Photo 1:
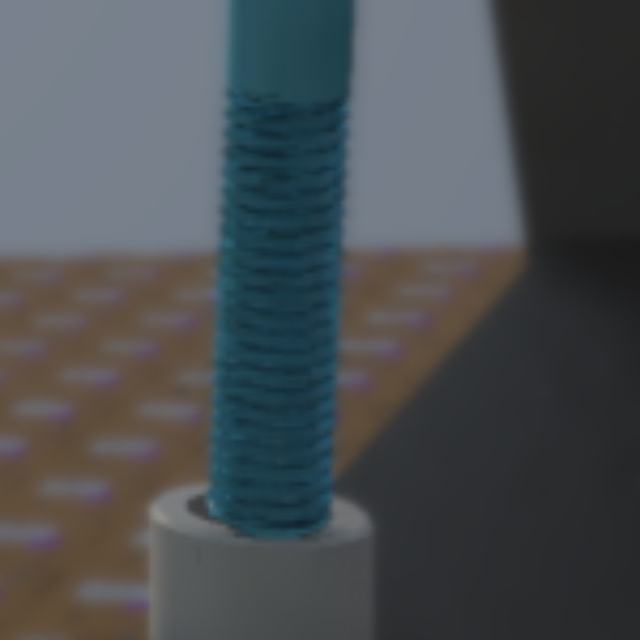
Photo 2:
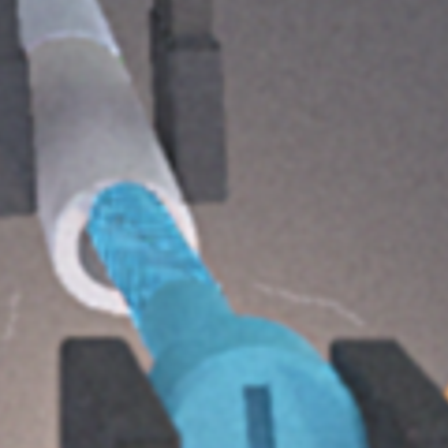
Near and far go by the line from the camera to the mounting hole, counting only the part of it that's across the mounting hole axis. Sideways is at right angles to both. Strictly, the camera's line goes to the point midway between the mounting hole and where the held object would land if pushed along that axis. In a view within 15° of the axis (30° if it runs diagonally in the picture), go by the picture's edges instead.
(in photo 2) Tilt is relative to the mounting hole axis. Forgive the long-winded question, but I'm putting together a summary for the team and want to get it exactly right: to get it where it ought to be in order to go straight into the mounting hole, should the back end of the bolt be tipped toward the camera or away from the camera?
Away
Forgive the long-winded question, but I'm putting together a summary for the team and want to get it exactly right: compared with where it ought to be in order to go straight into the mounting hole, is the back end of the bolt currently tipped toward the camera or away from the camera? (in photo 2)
Toward
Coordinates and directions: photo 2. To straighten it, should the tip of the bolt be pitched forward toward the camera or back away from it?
The tip should be pitched forward toward the camera.
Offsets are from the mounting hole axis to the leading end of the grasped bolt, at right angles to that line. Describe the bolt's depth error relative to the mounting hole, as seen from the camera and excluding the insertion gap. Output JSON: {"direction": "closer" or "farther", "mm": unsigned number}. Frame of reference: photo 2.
{"direction": "closer", "mm": 3}
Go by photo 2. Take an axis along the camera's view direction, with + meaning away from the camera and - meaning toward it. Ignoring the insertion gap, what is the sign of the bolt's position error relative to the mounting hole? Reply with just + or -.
-
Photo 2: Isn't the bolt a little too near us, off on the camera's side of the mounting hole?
Yes
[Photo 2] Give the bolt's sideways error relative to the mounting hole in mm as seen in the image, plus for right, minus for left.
+1 mm
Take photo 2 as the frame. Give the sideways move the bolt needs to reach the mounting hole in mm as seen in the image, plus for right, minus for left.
-1 mm
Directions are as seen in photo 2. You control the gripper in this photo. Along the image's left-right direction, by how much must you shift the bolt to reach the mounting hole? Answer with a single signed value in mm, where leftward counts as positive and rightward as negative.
+1 mm
